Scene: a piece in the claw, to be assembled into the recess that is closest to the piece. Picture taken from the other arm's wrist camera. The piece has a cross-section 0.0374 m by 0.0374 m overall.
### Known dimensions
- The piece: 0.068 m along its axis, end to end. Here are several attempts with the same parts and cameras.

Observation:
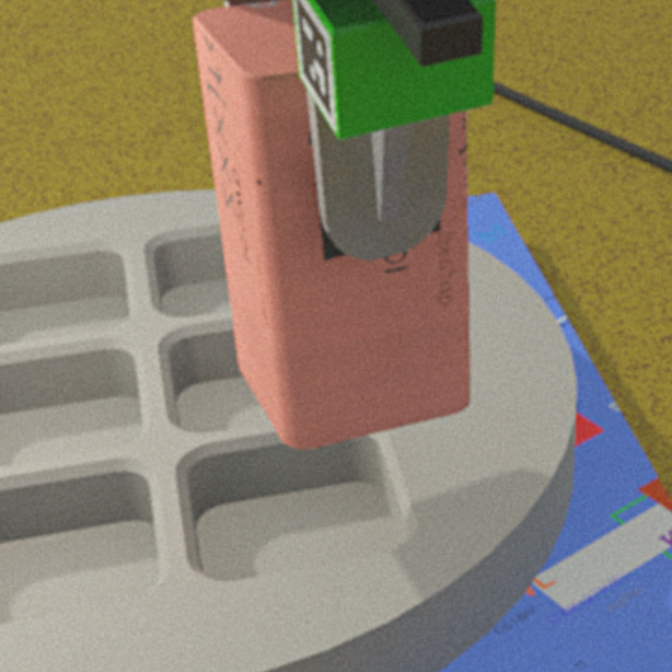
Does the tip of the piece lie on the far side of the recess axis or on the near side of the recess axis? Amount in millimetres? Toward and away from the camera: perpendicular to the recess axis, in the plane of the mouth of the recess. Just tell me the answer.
Far side, 1.2 mm
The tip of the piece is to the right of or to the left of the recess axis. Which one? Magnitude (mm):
Right, 14.5 mm
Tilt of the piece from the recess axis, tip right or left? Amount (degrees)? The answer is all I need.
Left, 1°
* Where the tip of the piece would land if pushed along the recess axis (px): (362, 483)
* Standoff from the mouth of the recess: 24.7 mm

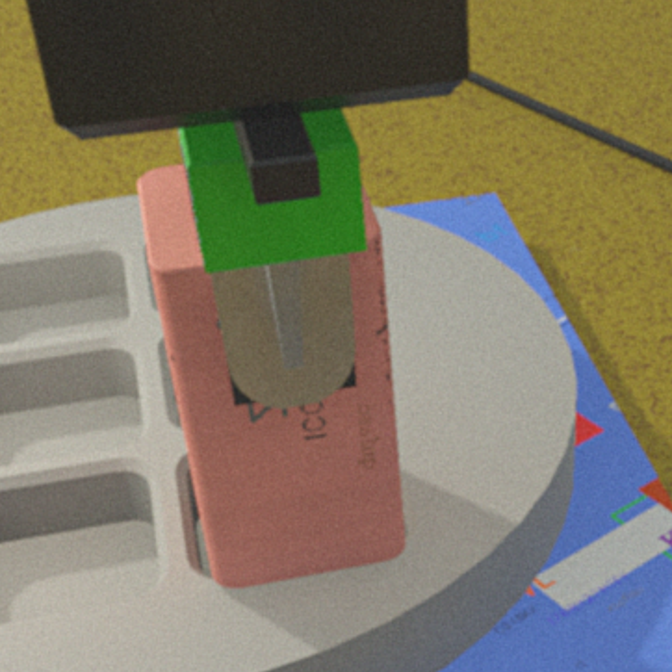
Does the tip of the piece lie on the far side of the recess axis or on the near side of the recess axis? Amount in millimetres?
Near side, 8.1 mm
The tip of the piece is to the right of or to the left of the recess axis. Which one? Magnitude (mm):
Right, 0.7 mm
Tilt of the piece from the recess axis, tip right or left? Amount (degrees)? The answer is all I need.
0°
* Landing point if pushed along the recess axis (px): (300, 519)
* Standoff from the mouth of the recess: 1.1 mm

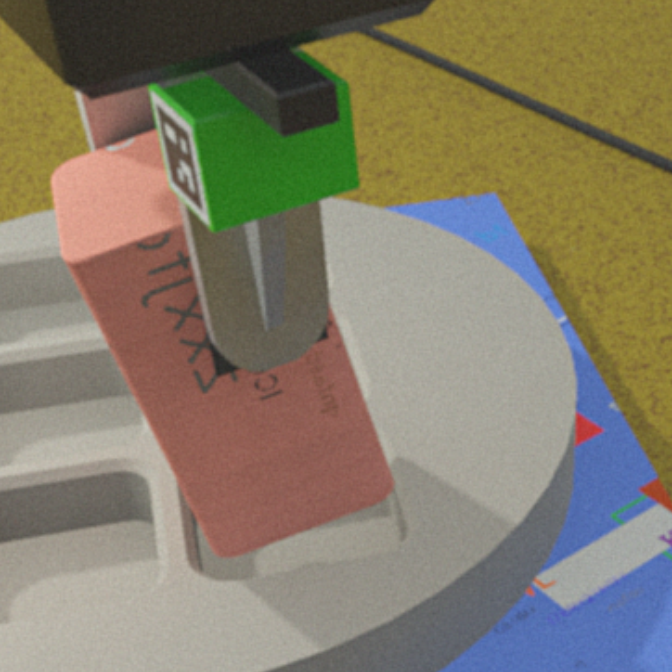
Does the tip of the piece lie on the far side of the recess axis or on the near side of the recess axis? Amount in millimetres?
Near side, 1.4 mm
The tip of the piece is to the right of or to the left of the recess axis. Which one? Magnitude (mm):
Right, 0.1 mm
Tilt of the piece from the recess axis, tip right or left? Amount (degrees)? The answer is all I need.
Right, 12°
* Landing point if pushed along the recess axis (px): (294, 499)
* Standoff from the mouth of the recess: 6.6 mm

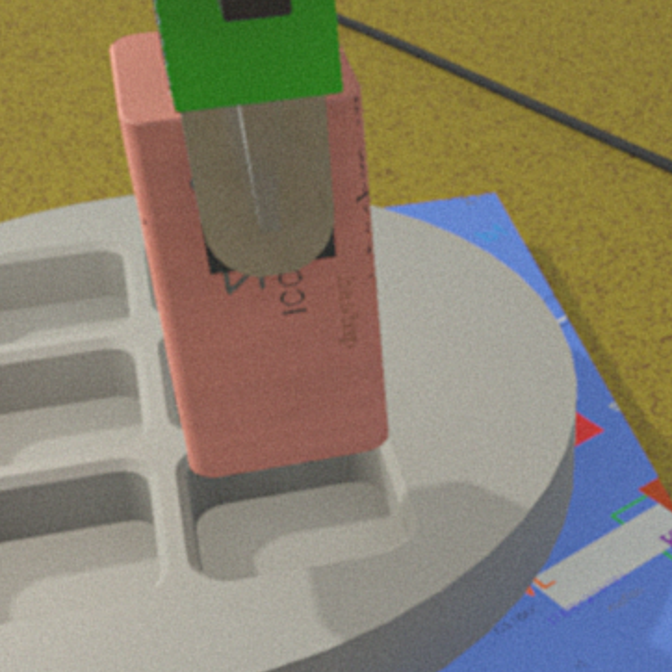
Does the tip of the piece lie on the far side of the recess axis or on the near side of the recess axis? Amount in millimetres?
0.0 mm
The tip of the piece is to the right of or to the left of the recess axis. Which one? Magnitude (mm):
0.0 mm
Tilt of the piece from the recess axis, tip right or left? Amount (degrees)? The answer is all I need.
0°
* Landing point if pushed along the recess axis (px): (293, 495)
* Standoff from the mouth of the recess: 21.7 mm

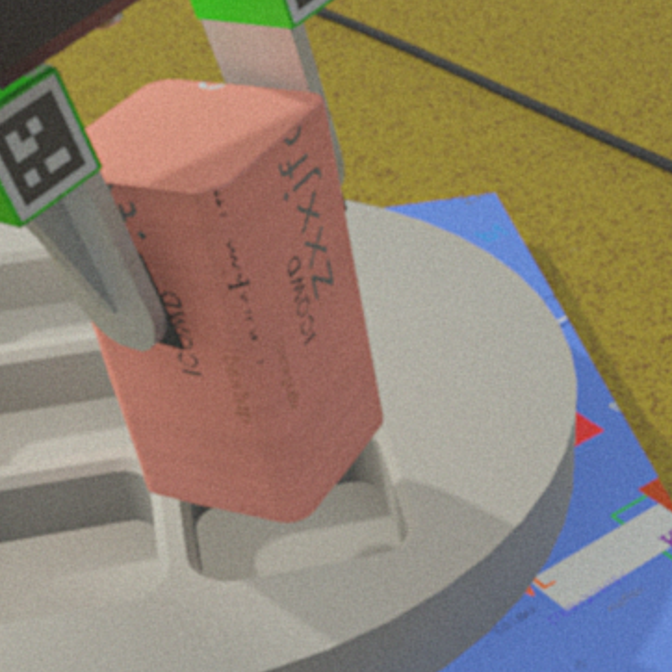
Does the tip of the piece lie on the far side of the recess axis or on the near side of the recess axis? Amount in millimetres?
Far side, 1.0 mm
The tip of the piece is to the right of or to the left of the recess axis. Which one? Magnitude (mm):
Left, 3.7 mm
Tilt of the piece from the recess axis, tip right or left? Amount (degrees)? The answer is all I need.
Right, 5°
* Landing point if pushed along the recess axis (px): (274, 494)
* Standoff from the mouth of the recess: 10.9 mm

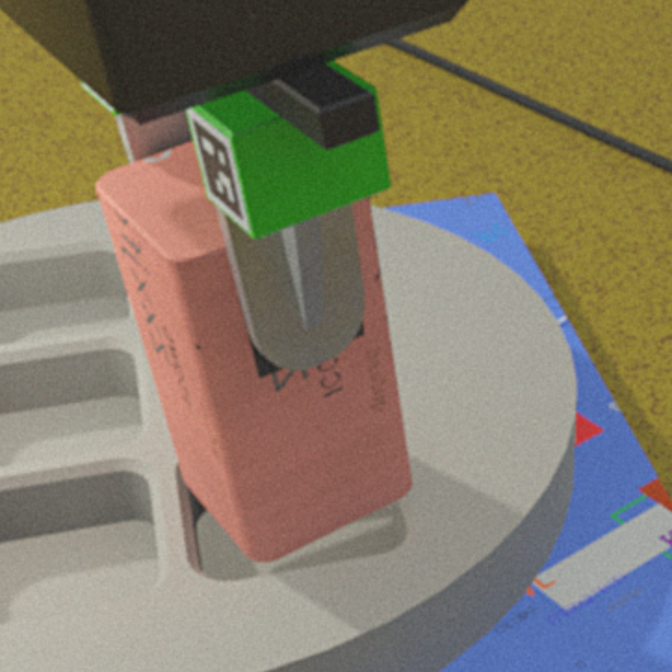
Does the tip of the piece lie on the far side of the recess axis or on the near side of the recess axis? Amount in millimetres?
Far side, 2.5 mm
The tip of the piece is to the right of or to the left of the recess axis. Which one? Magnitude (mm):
Right, 1.2 mm
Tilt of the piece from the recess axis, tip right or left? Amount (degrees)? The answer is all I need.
Right, 4°
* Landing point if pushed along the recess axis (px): (298, 486)
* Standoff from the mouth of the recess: 1.5 mm

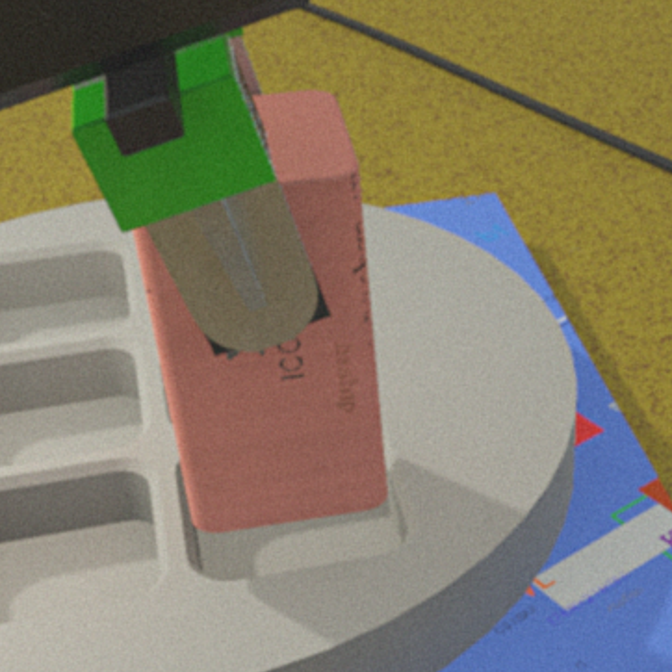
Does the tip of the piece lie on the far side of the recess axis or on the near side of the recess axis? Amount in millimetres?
Near side, 1.9 mm
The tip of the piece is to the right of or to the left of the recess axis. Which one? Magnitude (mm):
Left, 0.9 mm
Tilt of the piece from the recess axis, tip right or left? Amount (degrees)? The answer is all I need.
0°
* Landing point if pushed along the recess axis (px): (289, 501)
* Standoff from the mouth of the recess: 9.2 mm

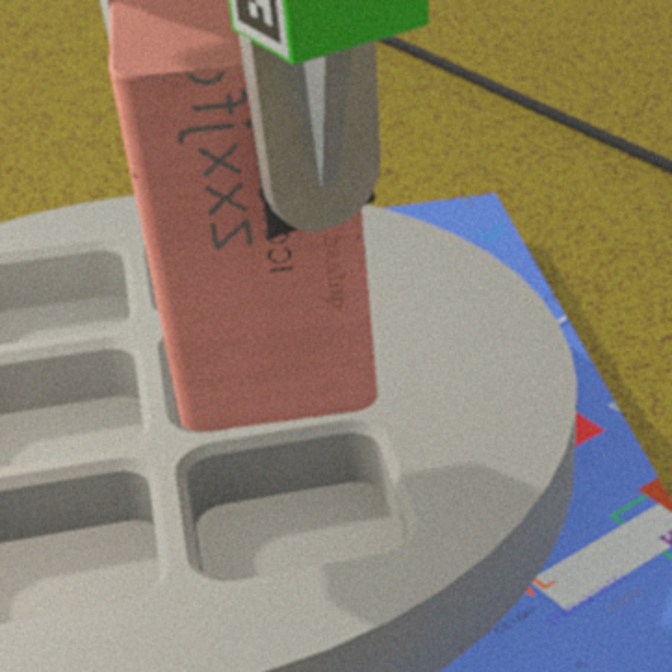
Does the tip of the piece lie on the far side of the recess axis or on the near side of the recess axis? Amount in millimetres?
Far side, 9.0 mm
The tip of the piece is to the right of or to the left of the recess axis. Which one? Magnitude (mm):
Left, 0.1 mm
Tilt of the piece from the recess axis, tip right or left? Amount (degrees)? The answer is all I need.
0°
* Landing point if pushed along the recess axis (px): (288, 468)
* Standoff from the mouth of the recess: 25.1 mm
